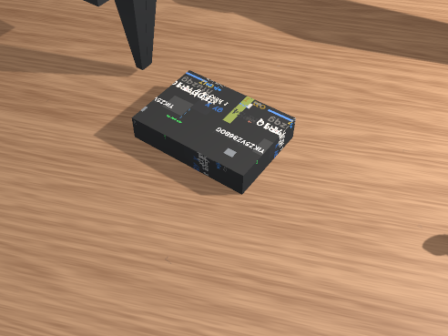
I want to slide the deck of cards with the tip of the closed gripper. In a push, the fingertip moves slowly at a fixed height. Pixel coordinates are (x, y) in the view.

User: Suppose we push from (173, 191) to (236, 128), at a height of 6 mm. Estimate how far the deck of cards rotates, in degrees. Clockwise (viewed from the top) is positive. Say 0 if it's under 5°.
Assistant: -26
